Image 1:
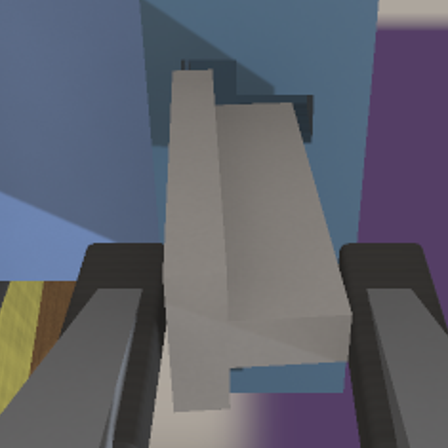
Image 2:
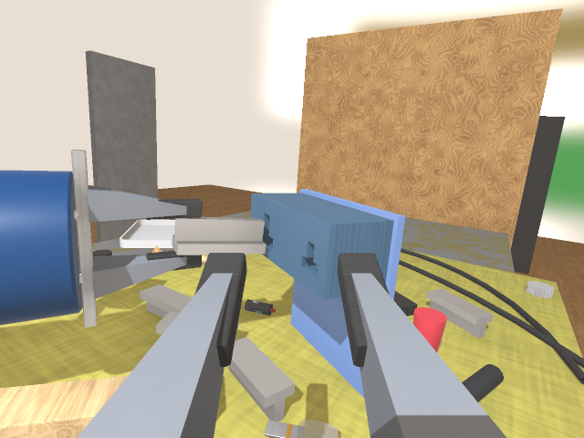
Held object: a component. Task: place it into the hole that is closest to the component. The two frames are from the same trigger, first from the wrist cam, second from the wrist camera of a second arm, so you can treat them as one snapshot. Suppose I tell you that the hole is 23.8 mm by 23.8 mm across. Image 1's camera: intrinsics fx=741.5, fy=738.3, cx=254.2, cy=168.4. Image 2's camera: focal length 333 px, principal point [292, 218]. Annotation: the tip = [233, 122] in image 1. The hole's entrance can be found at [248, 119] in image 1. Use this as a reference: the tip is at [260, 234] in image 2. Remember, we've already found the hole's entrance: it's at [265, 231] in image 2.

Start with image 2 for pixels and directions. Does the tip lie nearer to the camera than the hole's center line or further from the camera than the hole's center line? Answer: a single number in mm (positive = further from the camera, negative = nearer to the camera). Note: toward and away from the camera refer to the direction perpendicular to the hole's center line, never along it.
2

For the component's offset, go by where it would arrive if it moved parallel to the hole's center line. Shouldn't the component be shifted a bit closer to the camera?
Yes

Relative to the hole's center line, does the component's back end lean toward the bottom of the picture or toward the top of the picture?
Up

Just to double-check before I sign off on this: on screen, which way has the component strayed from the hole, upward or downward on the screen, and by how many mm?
Downward, 2 mm

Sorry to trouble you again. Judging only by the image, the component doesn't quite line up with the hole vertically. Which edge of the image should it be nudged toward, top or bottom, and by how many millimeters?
Top, 2 mm
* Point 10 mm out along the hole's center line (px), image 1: [248, 146]
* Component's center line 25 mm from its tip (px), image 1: [242, 196]
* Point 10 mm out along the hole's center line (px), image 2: [252, 232]
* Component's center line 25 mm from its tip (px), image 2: [225, 234]
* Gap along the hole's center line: 3 mm
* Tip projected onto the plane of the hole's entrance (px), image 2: [265, 234]
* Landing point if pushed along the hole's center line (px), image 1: [234, 114]
